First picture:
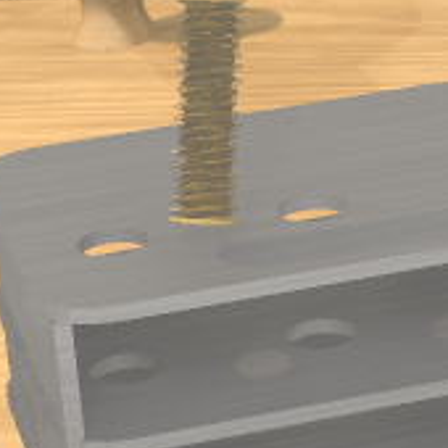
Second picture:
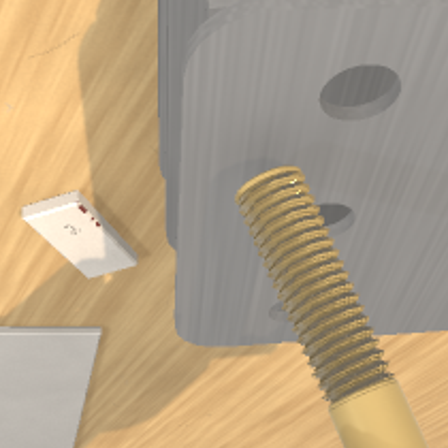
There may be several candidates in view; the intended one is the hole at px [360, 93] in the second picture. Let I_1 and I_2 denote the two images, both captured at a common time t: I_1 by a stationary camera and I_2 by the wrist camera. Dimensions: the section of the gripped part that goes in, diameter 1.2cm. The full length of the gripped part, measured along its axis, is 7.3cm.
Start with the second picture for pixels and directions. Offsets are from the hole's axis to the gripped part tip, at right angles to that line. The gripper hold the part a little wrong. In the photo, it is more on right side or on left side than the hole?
Left side
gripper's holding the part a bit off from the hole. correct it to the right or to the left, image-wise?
to the right
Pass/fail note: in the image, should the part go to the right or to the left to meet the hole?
To the right
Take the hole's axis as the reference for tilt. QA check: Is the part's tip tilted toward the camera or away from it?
The tip is tilted 15° toward the camera.
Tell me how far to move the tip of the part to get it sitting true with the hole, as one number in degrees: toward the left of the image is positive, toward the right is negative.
-14°
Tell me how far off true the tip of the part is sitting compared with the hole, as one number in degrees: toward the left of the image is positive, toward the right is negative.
14°
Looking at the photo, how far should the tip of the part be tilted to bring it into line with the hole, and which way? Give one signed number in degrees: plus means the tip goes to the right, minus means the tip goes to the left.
14°
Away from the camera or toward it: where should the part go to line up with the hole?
Toward it
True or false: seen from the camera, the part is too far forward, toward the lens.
False
